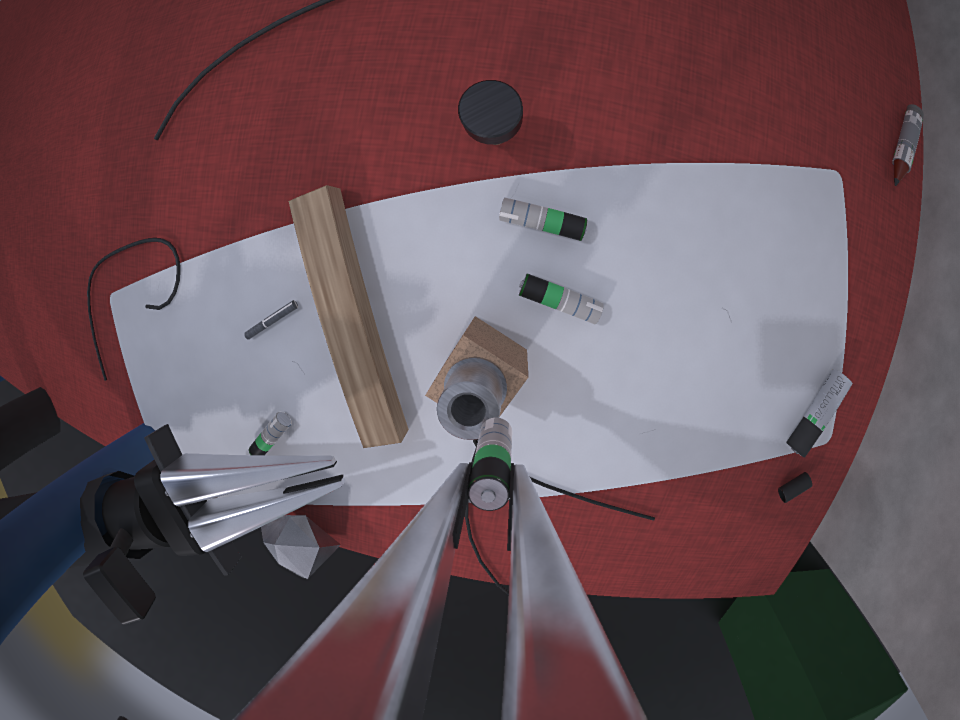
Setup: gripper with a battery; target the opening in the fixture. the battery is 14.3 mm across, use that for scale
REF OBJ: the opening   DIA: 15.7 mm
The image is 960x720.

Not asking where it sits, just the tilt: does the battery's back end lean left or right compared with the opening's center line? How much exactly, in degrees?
0 deg
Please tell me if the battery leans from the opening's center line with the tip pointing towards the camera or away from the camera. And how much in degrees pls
Away, 1 deg
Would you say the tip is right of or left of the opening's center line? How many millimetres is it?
Right, 14.2 mm
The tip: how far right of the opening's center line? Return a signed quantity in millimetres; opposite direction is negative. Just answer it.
14.2
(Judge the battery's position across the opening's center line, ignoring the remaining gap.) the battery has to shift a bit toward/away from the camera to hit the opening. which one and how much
toward, 6.5 mm
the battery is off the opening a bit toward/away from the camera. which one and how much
away, 6.5 mm
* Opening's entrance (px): (467, 412)
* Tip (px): (496, 431)
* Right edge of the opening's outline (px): (485, 415)
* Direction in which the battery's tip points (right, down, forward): [0.09, -0.27, 0.96]
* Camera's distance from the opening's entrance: 18.0 cm
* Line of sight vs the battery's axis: 26 deg
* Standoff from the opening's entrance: 0.3 mm
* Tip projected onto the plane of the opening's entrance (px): (496, 431)
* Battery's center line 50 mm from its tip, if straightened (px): (487, 497)
